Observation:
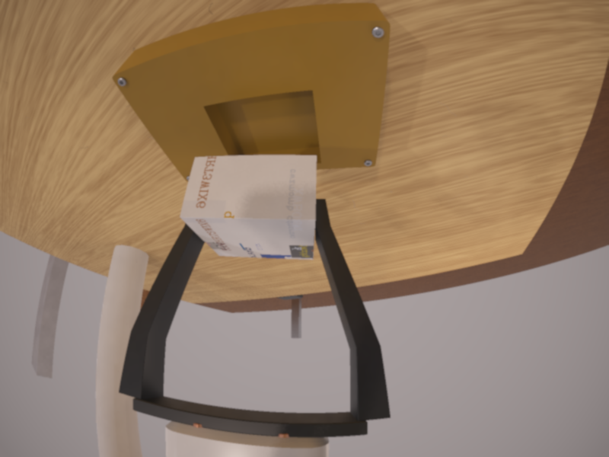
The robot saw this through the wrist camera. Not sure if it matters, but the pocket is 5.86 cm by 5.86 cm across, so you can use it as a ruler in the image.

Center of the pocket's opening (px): (267, 135)
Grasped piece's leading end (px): (262, 186)
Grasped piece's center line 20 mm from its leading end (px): (258, 220)
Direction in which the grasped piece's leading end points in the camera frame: [0.04, -0.93, 0.37]
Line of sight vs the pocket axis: 45 degrees
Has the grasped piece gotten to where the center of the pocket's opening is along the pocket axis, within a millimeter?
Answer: No
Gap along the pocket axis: 31 mm
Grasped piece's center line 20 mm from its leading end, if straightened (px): (259, 219)
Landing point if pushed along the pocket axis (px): (266, 145)
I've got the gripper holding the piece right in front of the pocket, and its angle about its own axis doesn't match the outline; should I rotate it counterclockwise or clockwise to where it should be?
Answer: Rotate it 6° counterclockwise.
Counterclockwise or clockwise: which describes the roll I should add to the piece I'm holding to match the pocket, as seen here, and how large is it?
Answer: Counterclockwise, 6°.
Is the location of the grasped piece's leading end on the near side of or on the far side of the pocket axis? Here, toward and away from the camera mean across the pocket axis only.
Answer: Far side
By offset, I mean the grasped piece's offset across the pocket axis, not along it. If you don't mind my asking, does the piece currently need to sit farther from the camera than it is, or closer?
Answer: closer
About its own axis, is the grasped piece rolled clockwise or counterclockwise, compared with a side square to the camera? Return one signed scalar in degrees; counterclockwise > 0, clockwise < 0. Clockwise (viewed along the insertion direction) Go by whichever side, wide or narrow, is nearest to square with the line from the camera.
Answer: +12
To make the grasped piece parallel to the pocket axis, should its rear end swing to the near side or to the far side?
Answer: Near side
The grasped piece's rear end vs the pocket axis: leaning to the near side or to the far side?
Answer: Far side
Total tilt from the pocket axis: 4 degrees
